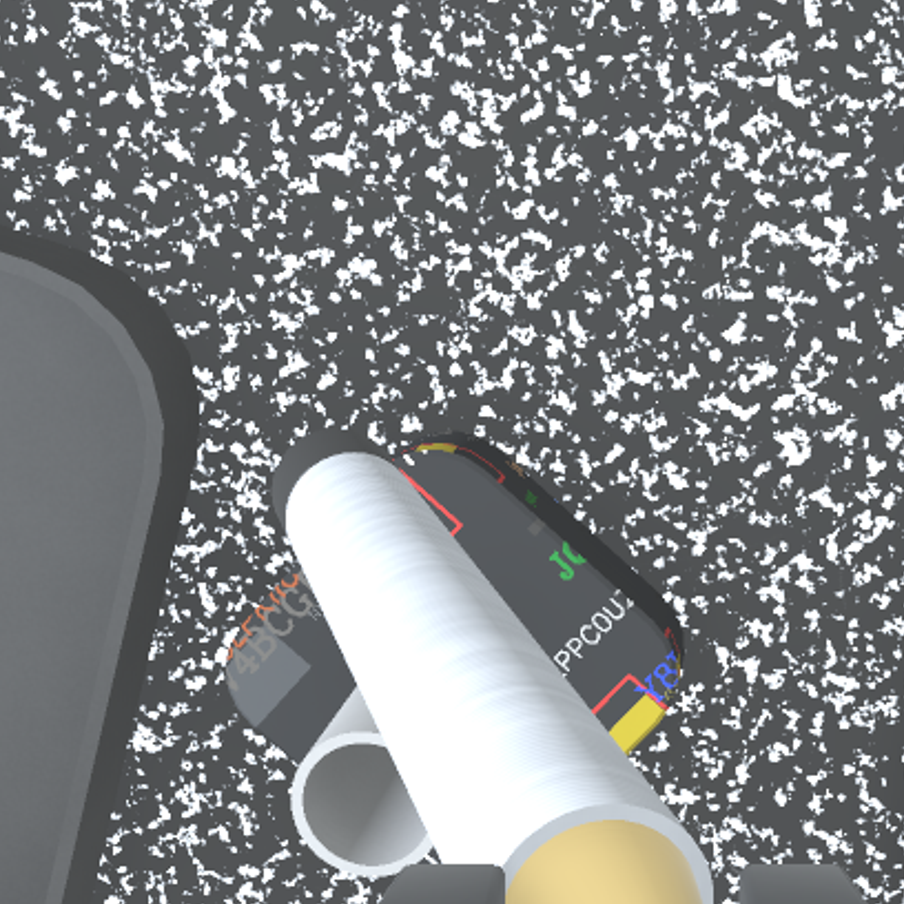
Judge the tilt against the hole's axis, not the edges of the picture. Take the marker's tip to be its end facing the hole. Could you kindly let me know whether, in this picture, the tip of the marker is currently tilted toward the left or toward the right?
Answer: The tip is tilted toward the left.
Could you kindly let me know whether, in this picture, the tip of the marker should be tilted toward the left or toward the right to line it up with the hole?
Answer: The tip should be tilted toward the right.
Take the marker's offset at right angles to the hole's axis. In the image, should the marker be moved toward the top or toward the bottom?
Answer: Bottom
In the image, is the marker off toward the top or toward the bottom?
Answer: Top
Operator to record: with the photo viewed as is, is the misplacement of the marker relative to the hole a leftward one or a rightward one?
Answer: Leftward
